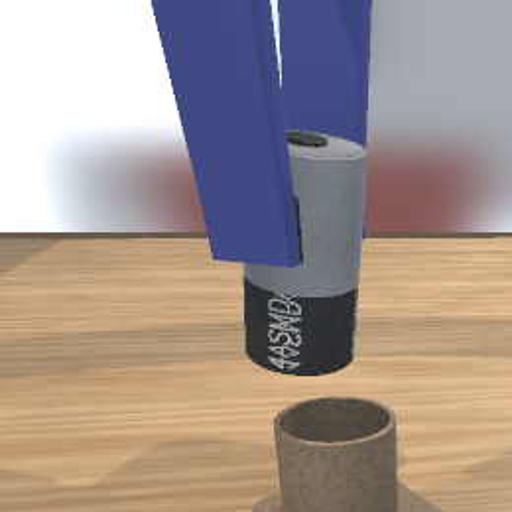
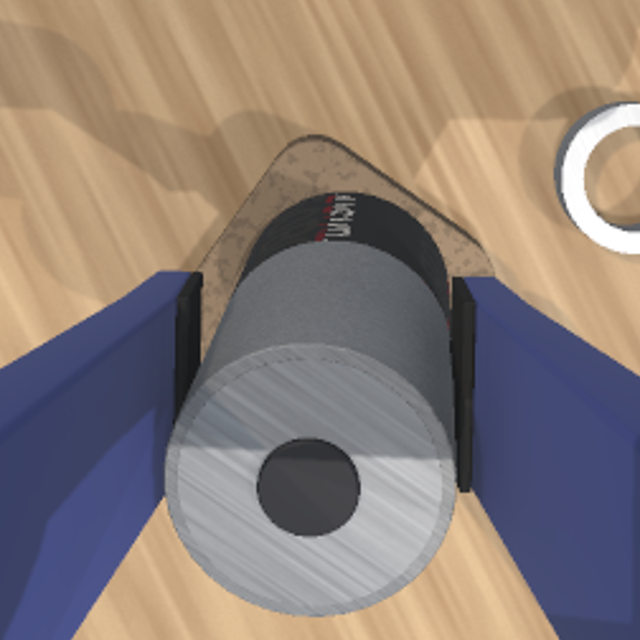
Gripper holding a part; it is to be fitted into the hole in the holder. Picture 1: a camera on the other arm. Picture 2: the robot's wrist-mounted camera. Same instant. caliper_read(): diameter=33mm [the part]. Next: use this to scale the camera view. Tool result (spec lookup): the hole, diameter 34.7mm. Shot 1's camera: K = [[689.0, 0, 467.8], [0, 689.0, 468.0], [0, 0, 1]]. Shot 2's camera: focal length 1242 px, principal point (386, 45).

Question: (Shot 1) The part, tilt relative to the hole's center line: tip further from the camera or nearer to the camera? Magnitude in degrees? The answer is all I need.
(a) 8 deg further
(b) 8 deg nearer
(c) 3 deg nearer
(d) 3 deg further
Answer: a
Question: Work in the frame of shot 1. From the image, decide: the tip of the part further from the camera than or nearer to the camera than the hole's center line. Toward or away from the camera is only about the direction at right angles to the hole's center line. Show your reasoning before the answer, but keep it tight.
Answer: Shot 1: tip at (300, 352), hole at (335, 419)
Shot 2: tip at (346, 290), hole at (329, 333)
Let g be the gap along the axis, d the offset away from shot 1's camera, and s the offset to the right in shot 1
s ≈ -9.3 mm
In shot 1 it looks 21.4 mm out along the axis: 0.92 g + 0.4 d + 0.01 s = 21.4
In shot 2 it looks 2.6 mm across the axis (right is positive): 0.88 d + 0.47 s = 2.6
Solving: g = 19.9 mm, d = 7.9 mm
Answer: Further
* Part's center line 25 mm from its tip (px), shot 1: (302, 274)
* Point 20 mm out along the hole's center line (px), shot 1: (331, 359)
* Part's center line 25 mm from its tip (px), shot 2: (334, 353)
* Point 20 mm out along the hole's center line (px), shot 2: (329, 363)
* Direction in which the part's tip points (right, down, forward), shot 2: [0.04, -0.16, 0.99]
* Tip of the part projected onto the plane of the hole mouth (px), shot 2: (345, 266)
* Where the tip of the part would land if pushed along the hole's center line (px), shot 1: (305, 411)
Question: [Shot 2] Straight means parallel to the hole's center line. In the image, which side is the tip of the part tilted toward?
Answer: Right
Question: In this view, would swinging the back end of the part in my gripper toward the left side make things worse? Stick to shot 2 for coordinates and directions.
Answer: Yes
